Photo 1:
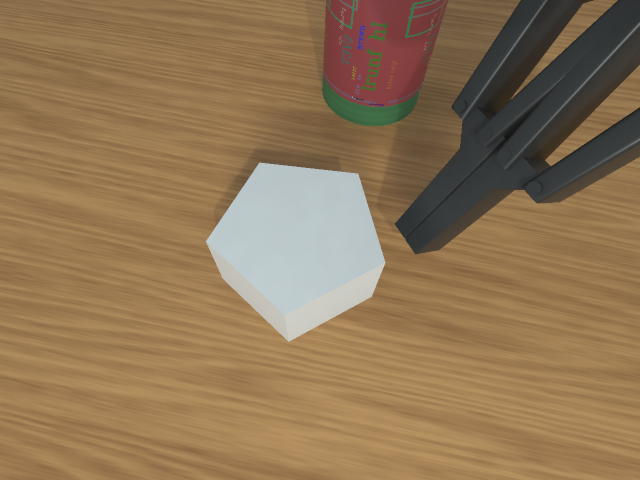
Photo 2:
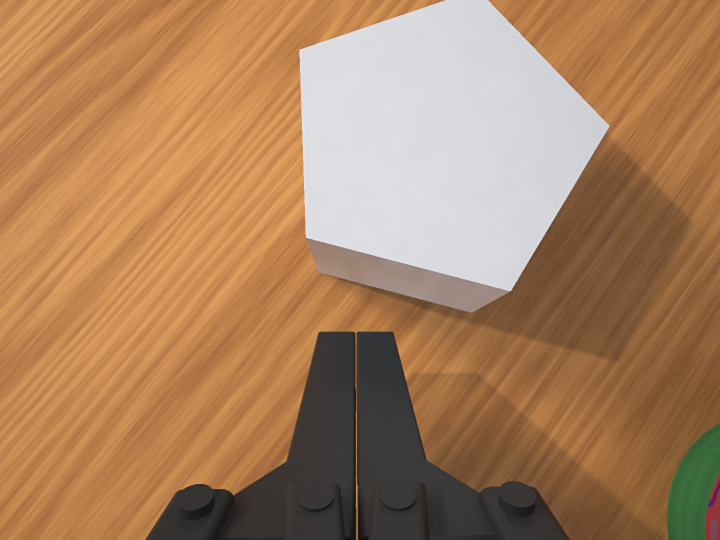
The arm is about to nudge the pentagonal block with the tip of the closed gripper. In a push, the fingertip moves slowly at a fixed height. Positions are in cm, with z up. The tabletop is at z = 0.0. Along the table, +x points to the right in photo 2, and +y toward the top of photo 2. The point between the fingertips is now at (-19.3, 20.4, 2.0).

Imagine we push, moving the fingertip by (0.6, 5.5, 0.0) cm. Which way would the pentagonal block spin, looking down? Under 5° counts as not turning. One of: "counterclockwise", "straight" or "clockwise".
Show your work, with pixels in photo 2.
The push goes from (356, 368) to (381, 141).
In photo 2, it goes mostly up.
The center of mass is at (429, 167).
The push's line passes left of the center of mass.
Pushing up, left of the center of mass, turns it clockwise.
Answer: clockwise

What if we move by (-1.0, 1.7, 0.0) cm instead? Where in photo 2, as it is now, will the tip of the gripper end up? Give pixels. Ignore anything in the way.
(312, 294)

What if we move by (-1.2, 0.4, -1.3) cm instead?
(309, 352)
